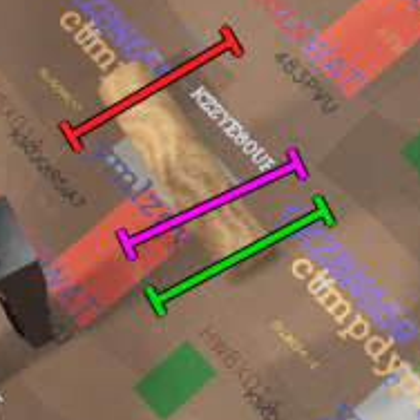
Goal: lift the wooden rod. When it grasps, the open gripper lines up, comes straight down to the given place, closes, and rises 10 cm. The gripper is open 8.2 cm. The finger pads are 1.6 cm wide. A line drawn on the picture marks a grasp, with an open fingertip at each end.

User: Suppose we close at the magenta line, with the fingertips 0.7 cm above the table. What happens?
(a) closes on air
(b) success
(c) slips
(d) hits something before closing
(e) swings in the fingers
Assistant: b
